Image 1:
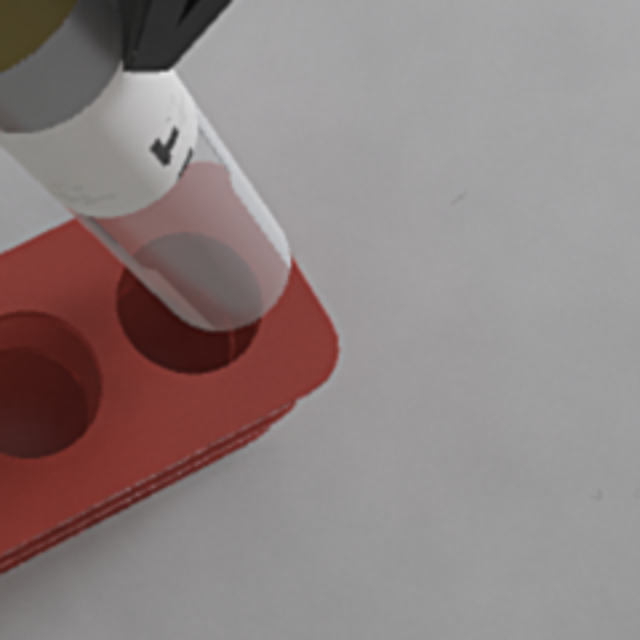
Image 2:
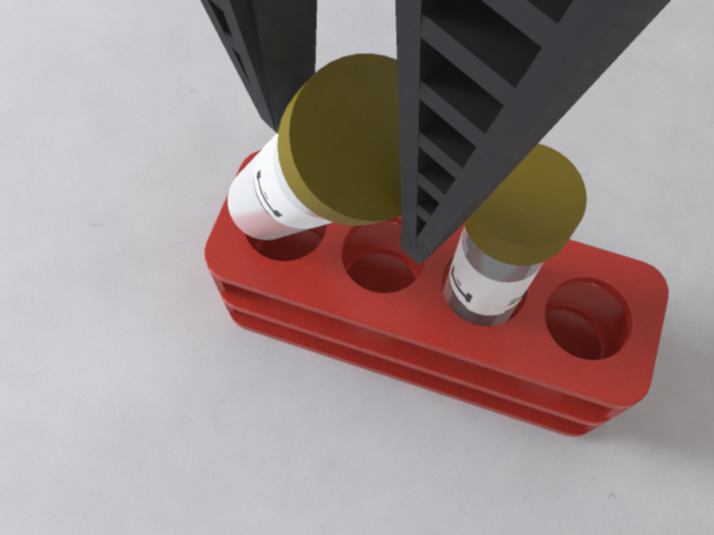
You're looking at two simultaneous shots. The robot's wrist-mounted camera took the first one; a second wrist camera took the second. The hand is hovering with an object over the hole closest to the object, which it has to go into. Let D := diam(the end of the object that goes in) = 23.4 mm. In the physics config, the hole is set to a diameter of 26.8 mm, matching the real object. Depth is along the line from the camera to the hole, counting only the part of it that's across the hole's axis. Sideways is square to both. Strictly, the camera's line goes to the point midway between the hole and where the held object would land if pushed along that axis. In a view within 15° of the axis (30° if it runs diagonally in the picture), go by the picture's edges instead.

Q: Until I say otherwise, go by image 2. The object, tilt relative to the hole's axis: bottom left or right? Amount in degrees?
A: left, 10°
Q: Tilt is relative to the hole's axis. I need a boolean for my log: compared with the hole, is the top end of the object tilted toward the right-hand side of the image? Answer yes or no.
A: yes
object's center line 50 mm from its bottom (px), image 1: (130, 156)
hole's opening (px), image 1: (189, 302)
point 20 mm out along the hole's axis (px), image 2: (280, 194)
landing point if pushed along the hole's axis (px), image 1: (212, 287)
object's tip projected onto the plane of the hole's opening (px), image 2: (269, 219)
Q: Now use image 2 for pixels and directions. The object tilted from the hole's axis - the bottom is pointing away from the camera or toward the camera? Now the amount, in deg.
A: away, 23°
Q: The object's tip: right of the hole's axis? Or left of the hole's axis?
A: left
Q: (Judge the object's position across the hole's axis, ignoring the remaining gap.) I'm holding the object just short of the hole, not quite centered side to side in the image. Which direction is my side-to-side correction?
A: Rightward.
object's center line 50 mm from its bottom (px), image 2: (297, 182)
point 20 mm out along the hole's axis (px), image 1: (206, 270)
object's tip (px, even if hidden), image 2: (265, 202)
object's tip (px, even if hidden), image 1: (224, 267)
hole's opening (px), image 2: (285, 222)
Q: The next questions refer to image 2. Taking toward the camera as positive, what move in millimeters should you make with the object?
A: 2.2 mm
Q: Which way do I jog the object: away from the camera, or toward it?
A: toward
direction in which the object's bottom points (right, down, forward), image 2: [-0.27, 0.01, 0.96]
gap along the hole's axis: 12.6 mm
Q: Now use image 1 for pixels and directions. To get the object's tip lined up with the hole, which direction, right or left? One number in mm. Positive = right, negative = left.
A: -2.2
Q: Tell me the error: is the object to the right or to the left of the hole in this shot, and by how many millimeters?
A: To the right, 2.2 millimeters
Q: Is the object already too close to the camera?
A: No
